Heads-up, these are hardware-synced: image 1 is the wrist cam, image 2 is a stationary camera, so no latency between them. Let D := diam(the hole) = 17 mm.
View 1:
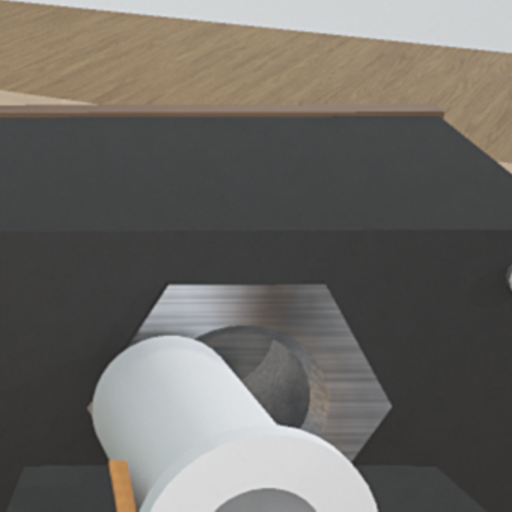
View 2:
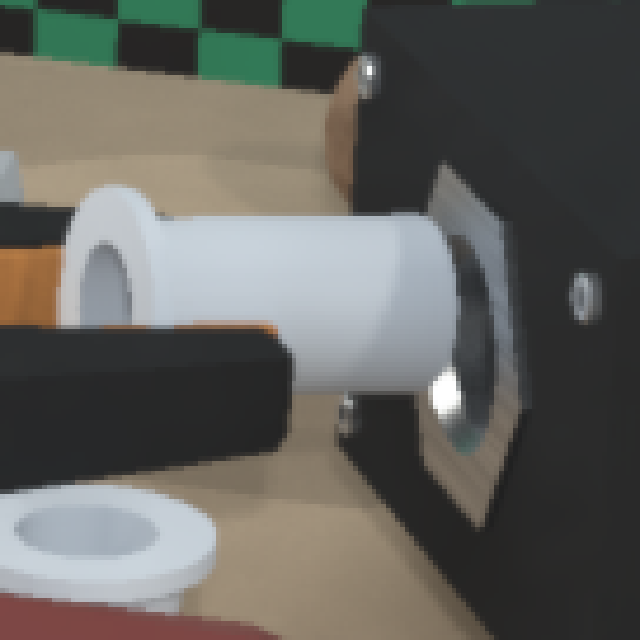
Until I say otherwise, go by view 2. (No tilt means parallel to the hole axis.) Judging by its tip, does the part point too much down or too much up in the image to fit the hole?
down

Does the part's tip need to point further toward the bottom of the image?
No

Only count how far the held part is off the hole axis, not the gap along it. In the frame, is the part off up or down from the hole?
up

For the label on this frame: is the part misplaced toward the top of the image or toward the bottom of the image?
Top

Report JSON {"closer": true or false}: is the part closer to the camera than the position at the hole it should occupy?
{"closer": false}

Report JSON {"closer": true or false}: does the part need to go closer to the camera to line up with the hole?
{"closer": true}

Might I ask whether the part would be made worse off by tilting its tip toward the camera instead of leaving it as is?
No

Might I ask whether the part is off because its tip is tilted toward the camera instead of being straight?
No

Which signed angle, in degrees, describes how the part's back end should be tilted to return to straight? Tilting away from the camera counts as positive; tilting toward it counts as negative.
+9°
